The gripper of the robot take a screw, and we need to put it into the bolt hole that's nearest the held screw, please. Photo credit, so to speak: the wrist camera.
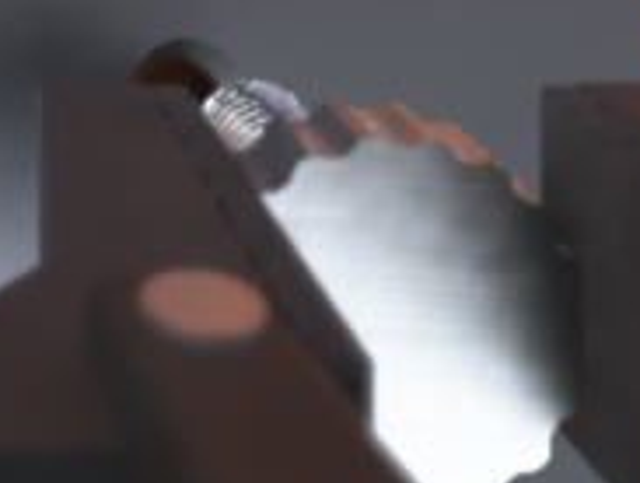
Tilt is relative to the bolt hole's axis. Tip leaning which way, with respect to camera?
Away from the camera.
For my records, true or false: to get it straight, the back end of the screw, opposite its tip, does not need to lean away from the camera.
False
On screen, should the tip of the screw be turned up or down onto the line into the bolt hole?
down
